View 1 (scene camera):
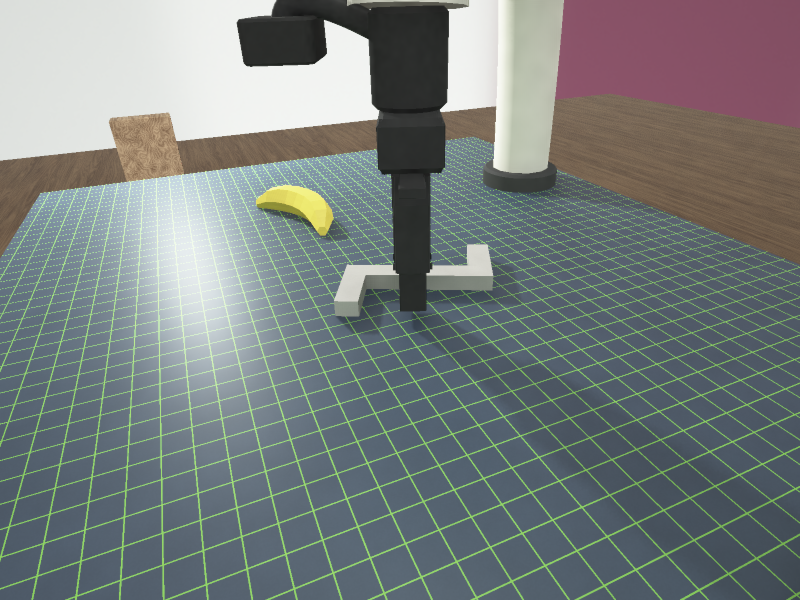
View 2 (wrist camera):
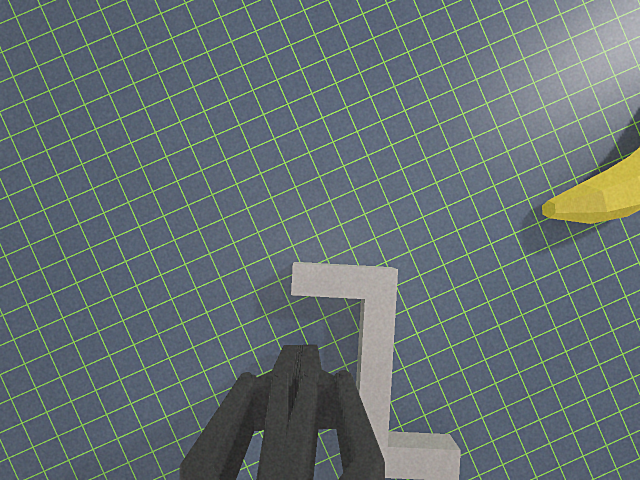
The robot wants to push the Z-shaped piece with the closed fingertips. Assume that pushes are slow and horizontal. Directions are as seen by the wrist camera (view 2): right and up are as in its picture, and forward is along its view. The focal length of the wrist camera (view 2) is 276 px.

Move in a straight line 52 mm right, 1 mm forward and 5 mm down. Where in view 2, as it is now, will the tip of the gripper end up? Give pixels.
[389, 368]

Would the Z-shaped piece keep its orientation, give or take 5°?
Yes
